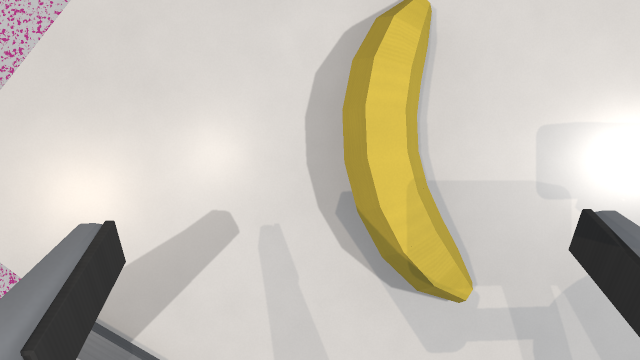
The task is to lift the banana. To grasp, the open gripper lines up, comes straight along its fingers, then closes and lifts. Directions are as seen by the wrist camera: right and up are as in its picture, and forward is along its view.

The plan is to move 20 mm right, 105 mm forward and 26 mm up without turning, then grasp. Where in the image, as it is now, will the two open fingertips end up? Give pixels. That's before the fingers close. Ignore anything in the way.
(266, 153) and (490, 148)

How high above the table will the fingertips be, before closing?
12 mm

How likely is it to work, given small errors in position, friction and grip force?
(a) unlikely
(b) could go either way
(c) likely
c
